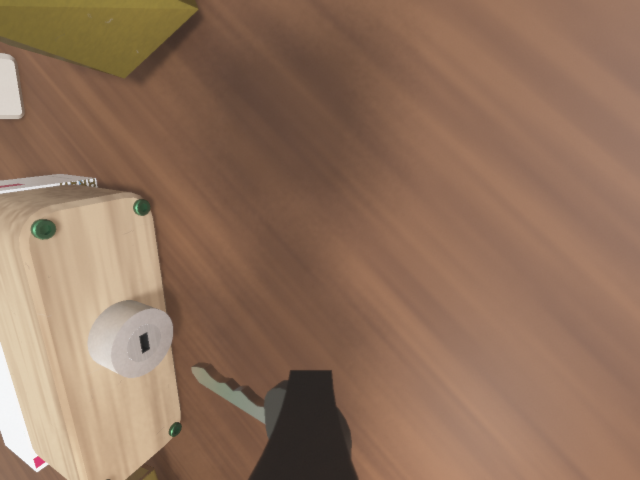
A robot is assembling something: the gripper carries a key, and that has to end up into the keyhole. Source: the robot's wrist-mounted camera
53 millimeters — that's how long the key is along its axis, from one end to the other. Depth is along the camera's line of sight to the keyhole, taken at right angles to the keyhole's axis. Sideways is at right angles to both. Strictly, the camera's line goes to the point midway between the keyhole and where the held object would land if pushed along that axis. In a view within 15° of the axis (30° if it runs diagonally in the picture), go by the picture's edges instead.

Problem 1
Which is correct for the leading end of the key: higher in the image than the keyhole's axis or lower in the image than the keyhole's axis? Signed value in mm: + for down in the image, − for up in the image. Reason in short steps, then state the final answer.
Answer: Tip at (195, 367), keyhole at (144, 342)
Gap along the axis ≈ 22.3 mm
Pushed straight in, it lands at (145, 345)
Its miss has a component of 2.0 px down in the image
Scale that way ≈ 3.44 px/mm
Offset = 2.0 / 3.44 = 0.6 mm
=> 0.6
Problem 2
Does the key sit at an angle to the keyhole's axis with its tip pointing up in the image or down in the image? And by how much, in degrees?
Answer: 5 degrees up
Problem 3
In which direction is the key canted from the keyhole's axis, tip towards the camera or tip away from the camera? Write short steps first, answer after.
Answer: Tip at (195, 367)
30 mm back along its center line: (269, 411)
If it were straight, that would be at (279, 403)
The difference has a component of 5.3 px towards the camera
At about 1.84 px/mm, that's 5.3 / 1.84 = 2.9 mm
Its back end leans asin(2.9 / 30) = 6° that way, so its tip points away from the camera
=> Away
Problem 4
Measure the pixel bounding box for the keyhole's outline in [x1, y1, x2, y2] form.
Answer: [138, 331, 150, 353]
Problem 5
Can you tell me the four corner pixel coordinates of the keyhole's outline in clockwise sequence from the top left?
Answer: (138, 336), (147, 331), (150, 349), (141, 353)
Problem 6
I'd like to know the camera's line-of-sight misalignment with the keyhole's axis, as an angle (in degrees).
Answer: 43
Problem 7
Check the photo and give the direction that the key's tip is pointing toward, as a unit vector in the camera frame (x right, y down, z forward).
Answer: [-0.80, -0.17, 0.58]
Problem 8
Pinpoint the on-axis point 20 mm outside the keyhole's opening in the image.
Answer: (188, 361)
